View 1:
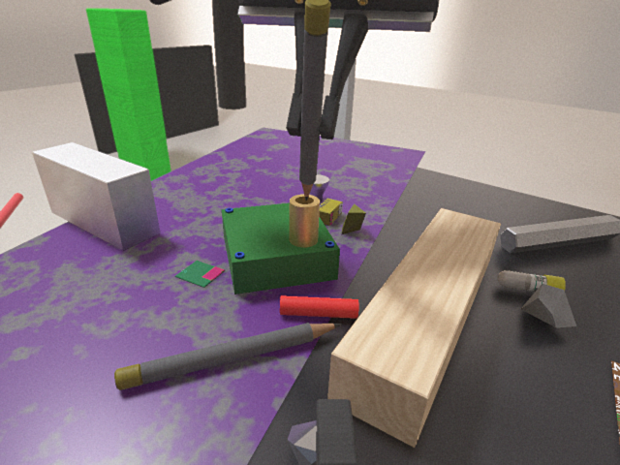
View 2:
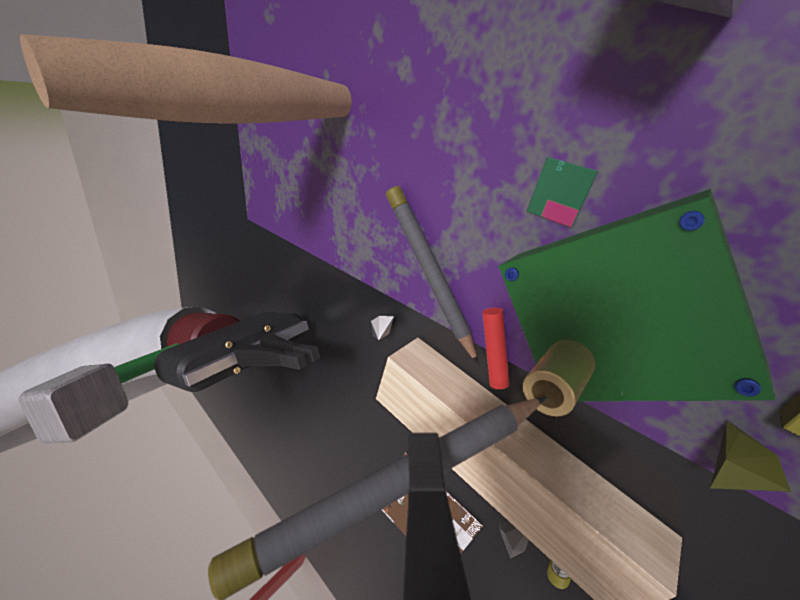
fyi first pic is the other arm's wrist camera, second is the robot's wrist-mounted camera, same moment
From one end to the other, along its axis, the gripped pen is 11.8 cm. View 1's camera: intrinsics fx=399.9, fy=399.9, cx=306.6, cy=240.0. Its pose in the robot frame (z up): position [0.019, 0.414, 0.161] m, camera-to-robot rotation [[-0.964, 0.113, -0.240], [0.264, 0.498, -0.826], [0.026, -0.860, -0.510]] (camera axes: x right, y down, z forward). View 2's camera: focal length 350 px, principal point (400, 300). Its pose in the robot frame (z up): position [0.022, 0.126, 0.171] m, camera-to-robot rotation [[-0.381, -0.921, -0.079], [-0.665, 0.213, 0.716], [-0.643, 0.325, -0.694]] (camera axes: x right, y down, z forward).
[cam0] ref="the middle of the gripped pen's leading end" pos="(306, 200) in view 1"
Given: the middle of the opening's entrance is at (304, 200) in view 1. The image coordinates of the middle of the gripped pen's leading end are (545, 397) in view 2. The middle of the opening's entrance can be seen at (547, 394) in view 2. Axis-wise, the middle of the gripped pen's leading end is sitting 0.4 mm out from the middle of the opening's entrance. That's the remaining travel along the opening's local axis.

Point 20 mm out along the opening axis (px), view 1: (305, 170)
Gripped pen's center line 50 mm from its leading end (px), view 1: (310, 137)
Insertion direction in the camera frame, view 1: [-0.03, 0.86, 0.51]
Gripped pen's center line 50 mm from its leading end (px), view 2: (435, 458)
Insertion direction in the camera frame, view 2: [0.64, -0.32, 0.69]
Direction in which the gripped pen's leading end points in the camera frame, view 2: [0.88, -0.30, 0.37]
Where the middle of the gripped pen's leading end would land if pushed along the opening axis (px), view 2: (546, 396)
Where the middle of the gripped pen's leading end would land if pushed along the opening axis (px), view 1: (306, 200)
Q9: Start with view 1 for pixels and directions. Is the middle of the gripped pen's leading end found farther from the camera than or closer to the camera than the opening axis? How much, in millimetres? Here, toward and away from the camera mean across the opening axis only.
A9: Closer, 1 mm
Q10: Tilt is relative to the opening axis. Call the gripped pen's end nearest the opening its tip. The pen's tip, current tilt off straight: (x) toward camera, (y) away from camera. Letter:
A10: y
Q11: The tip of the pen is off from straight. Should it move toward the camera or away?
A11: toward
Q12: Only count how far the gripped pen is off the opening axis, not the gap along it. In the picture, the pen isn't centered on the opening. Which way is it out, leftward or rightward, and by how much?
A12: Rightward, 1 mm
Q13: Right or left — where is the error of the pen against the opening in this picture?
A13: Right
